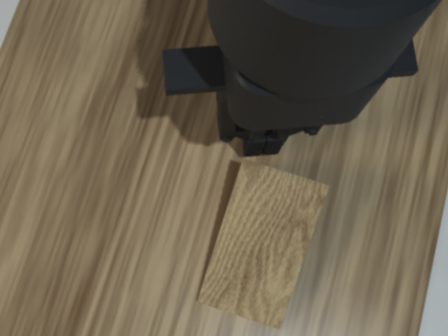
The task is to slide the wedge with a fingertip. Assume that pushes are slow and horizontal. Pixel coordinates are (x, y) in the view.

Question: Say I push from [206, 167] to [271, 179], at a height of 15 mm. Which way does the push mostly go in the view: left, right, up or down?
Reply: right

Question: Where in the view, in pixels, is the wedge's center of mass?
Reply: [265, 228]

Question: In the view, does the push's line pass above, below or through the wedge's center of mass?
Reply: Above it

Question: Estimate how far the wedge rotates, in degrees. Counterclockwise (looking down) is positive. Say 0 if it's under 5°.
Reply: -31
